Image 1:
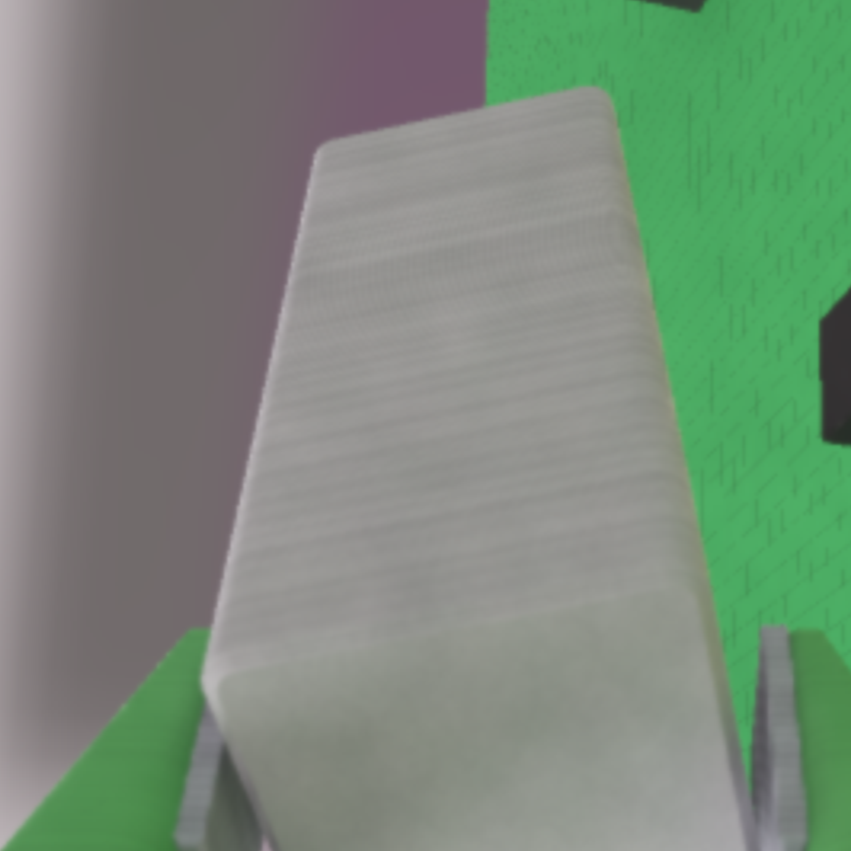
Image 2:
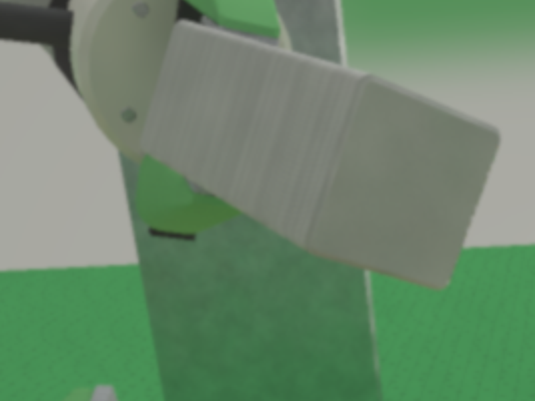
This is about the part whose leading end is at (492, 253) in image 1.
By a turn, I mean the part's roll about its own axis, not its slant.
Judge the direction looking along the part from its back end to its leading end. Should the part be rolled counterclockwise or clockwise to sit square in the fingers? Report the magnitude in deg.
11° clockwise

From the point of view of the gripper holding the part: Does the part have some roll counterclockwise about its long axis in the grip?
Yes

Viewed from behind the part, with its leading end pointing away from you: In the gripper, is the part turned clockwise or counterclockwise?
Counterclockwise
